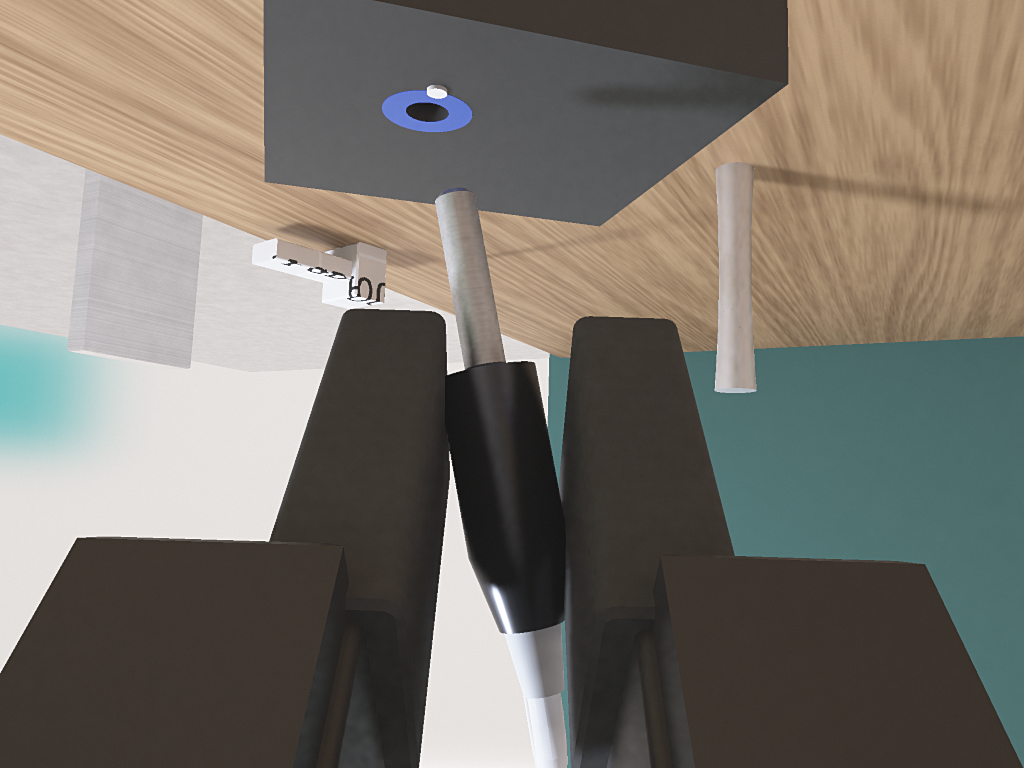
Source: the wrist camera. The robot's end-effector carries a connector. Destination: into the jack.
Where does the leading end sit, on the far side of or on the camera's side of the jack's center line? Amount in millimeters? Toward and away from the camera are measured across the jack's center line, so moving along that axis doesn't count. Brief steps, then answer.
Leading end at (454, 193), jack at (427, 112)
Gap along the axis ≈ 10.3 mm
Pushed straight in, it lands at (458, 93)
Its miss has a component of 21.1 px towards the camera
Scale that way ≈ 4.58 px/mm
Offset = 21.1 / 4.58 = 4.6 mm
Answer: 4.6 mm to the camera's side

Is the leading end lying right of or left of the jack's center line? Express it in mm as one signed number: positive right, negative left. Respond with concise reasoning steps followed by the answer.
Leading end at (454, 193), jack at (427, 112)
Gap along the axis ≈ 10.3 mm
Pushed straight in, it lands at (458, 93)
Its miss has a component of 30.2 px right
Scale that way ≈ 9.85 px/mm
Offset = 30.2 / 9.85 = 3.1 mm
Answer: +3.1
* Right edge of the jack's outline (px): (448, 113)
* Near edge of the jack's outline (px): (427, 101)
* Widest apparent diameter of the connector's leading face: 28 px
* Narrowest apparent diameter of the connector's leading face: 10 px
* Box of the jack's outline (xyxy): [405, 101, 448, 121]
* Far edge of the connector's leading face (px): (453, 198)
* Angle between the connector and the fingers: 46°
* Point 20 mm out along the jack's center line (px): (418, 298)
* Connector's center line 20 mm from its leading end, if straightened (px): (445, 396)
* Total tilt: 12°
